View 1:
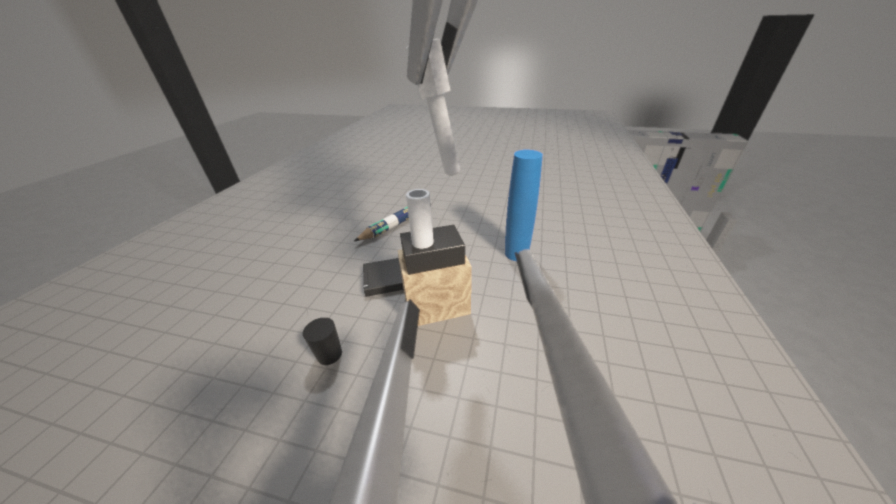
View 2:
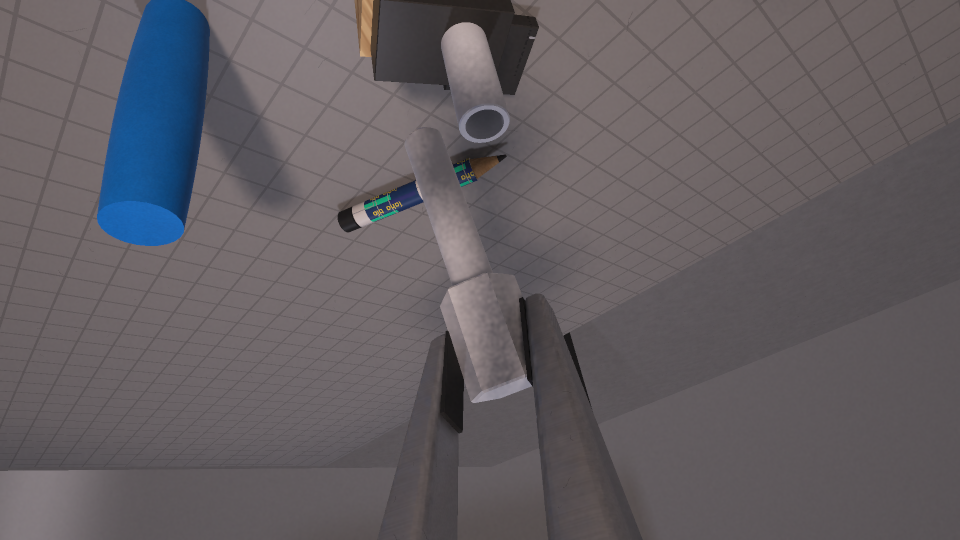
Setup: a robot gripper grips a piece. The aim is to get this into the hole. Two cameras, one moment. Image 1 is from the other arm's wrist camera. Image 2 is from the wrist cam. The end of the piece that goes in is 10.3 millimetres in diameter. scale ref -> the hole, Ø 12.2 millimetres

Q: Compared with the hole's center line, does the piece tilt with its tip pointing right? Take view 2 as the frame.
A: no
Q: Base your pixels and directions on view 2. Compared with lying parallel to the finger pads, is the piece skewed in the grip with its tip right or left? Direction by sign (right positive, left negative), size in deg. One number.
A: -1
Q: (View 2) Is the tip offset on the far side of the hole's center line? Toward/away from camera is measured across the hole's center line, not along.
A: no
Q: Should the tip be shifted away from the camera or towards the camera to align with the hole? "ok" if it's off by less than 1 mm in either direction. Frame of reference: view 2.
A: away
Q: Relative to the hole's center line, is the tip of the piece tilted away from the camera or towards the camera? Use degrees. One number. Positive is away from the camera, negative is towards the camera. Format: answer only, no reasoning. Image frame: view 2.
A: -9
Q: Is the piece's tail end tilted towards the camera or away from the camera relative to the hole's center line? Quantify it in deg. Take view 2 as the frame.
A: 9 degrees away
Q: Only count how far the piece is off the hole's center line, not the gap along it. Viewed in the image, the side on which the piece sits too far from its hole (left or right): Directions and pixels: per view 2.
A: Left
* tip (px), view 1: (452, 173)
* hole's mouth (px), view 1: (417, 193)
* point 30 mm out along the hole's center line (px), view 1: (413, 149)
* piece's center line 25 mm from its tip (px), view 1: (443, 134)
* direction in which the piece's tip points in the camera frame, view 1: [0.22, 0.82, 0.54]
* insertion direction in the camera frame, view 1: [0.02, 0.81, 0.59]
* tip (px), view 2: (421, 135)
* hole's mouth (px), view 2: (484, 124)
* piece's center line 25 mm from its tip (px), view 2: (448, 212)
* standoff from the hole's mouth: 14.3 mm
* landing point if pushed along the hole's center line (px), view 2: (415, 99)
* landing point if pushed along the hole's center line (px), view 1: (453, 194)
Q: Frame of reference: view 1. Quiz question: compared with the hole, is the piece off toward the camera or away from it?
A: Toward it
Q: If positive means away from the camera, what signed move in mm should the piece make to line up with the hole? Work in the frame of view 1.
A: +3.9 mm
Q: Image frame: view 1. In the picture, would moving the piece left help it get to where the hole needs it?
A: Yes
